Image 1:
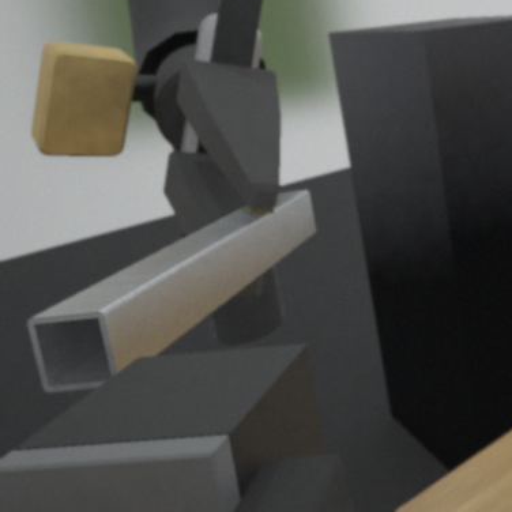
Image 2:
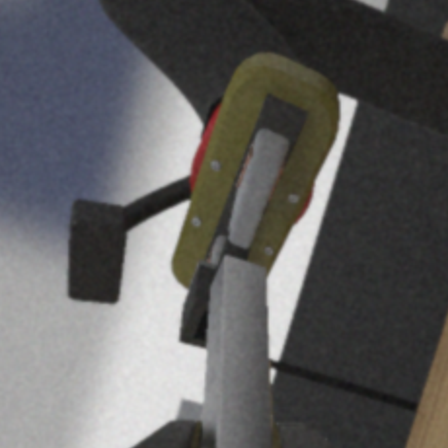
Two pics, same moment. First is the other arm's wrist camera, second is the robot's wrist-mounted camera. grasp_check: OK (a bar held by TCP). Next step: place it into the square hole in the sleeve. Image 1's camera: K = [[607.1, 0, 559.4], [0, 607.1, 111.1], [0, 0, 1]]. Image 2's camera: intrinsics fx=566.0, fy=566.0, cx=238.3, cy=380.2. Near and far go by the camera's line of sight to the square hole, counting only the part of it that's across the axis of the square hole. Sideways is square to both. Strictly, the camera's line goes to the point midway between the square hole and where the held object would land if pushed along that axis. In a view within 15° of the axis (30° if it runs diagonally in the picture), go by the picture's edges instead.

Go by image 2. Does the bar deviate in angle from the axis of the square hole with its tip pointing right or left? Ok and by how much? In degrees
0.0 degrees
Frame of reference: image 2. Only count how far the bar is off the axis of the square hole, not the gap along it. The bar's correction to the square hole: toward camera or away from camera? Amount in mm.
Away from camera, 41.6 mm.
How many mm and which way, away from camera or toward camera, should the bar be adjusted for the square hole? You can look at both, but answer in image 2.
41.6 mm away from the camera.
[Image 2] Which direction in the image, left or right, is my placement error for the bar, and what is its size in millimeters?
Right, 7.0 mm
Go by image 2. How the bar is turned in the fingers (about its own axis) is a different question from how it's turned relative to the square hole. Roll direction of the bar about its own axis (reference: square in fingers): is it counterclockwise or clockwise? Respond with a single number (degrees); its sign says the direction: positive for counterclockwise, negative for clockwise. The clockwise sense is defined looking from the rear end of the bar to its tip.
-20.1
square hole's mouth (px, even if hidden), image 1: (238, 429)
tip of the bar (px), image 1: (73, 352)
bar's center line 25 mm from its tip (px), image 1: (163, 295)
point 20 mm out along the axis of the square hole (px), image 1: (297, 360)
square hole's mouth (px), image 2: (217, 329)
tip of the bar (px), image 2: (238, 278)
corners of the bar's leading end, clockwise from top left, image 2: (224, 254), (268, 268), (251, 301), (209, 288)
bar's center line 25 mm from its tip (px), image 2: (237, 330)
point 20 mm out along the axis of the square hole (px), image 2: (215, 365)
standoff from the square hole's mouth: 0.0190 m
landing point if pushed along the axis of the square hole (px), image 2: (239, 245)
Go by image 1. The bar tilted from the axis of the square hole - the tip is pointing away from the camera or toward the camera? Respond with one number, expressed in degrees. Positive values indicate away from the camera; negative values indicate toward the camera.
0.0
